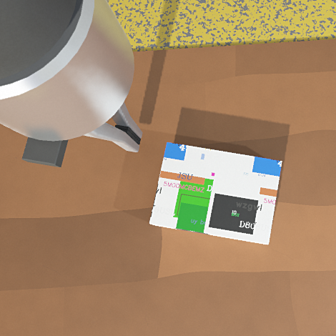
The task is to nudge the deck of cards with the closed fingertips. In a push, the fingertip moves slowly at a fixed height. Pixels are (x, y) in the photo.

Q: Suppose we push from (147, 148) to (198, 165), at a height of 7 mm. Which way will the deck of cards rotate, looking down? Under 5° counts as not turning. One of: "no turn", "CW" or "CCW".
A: CW
